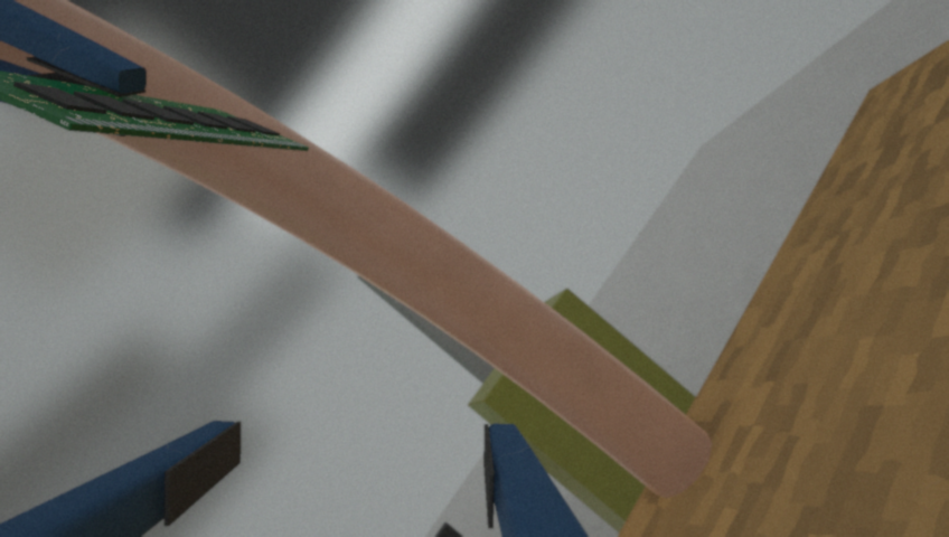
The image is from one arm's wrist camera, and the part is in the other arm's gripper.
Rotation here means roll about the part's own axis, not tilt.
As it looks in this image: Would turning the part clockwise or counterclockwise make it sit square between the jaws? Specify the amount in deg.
Counterclockwise, 16°
